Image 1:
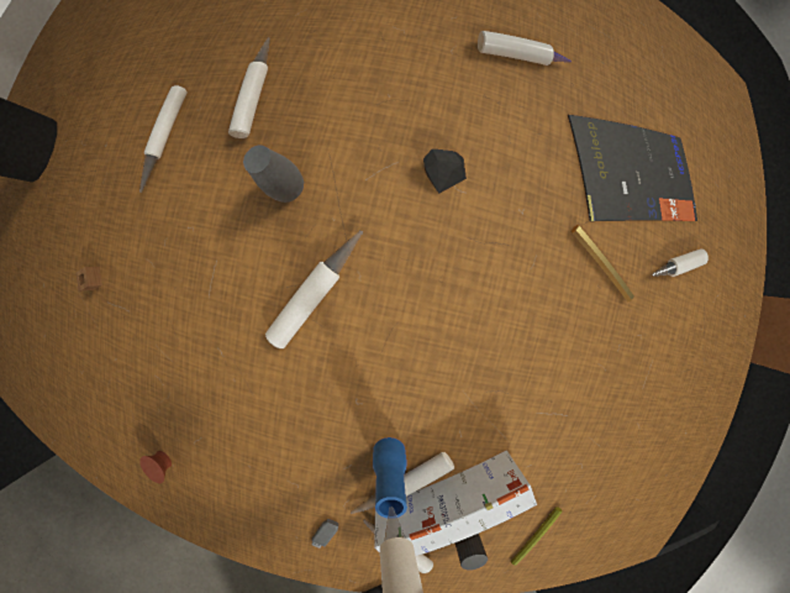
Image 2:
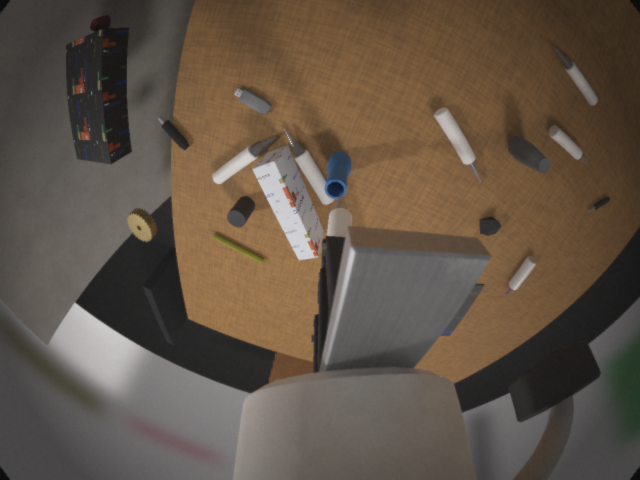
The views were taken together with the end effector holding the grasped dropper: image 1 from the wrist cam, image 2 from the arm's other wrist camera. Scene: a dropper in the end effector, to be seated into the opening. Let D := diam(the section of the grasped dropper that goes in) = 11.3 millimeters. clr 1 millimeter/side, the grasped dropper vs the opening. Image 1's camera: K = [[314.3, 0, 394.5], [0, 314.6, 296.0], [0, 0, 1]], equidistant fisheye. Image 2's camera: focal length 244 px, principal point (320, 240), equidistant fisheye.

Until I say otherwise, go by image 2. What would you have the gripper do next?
Swing the dropper's rear end 3 deg left and 3 deg toward the camera, pivoting on its tip. Shift the dropper 5 mm left. Then push it straight in.
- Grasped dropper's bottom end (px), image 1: (391, 508)
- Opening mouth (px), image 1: (391, 508)
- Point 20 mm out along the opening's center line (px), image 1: (392, 534)
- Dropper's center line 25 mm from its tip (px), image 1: (395, 541)
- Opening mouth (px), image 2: (335, 189)
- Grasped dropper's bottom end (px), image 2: (341, 193)
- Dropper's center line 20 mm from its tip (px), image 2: (340, 208)
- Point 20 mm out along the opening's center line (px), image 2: (333, 202)
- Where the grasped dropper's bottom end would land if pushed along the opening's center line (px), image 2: (341, 190)
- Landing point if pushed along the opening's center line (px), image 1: (391, 501)

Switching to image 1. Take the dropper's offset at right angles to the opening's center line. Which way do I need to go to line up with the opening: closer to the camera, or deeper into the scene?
Deeper into the scene.
